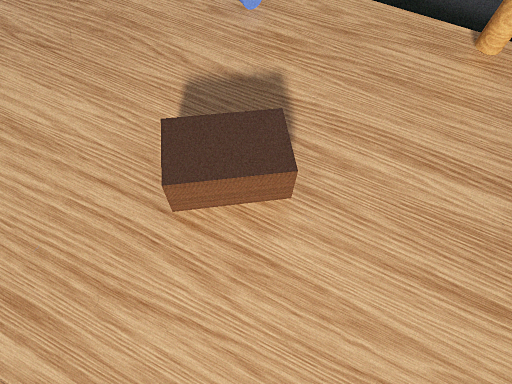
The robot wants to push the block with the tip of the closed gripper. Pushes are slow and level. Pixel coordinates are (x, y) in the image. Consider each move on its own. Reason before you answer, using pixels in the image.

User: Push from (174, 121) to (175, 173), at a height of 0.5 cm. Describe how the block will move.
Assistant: Center of mass: (227, 159)
Looking along the push, its line passes 3.6 cm right of the center of mass.
Pushing on the right turns it counterclockwise.
Answer: It slides, and turns counterclockwise by about 25° (seen from above).

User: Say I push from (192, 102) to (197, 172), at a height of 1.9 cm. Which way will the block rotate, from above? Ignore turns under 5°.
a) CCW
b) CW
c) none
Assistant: Center of mass: (227, 159)
Looking along the push, its line passes 2.0 cm right of the center of mass.
Pushing on the right turns it counterclockwise.
Answer: a

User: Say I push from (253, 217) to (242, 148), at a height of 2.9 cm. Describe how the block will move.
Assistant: Center of mass: (227, 159)
Looking along the push, its line passes 1.0 cm right of the center of mass.
Pushing on the right turns it counterclockwise.
Answer: It slides, and turns counterclockwise by about 20° (seen from above).

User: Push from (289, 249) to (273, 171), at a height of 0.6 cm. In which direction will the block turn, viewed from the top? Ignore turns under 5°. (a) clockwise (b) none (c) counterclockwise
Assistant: Center of mass: (227, 159)
Looking along the push, its line passes 3.0 cm right of the center of mass.
Pushing on the right turns it counterclockwise.
Answer: c

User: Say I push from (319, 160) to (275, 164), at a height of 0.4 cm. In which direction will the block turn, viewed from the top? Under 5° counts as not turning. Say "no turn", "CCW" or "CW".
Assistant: Center of mass: (227, 159)
The line of the push goes through the center of mass.
That leaves almost no lever to turn it.
Answer: no turn

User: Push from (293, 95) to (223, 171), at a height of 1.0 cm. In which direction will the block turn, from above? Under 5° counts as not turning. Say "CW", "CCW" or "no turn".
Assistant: Center of mass: (227, 159)
Looking along the push, its line passes 0.1 cm left of the center of mass.
The fingertip meets that side 44° from head-on, so it slides along it, and the force ends up left of the center of mass.
That turns it clockwise.
Answer: CW
